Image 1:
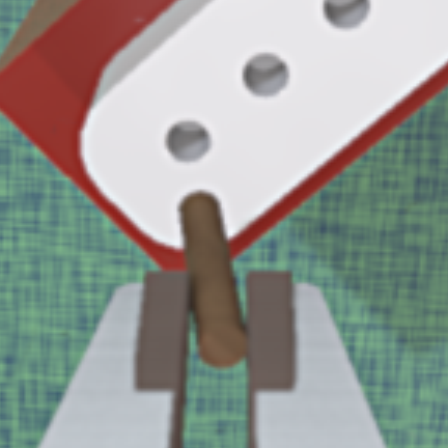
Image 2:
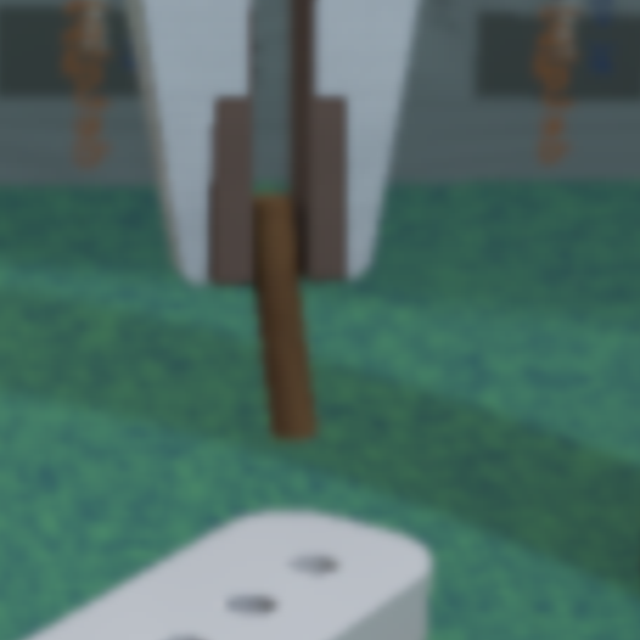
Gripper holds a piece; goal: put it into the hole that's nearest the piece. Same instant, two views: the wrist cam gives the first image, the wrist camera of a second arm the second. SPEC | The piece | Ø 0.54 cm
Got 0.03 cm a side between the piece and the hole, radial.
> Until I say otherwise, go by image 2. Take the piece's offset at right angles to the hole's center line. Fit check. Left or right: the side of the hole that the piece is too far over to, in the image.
Left
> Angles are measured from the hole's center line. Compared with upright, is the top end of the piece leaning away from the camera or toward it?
away
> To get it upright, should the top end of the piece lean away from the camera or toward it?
toward
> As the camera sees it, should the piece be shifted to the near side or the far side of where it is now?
the near side
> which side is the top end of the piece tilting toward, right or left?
left
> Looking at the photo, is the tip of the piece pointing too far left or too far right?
It's pointing too far right.
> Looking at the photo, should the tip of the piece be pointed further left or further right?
It should be pointed further left.
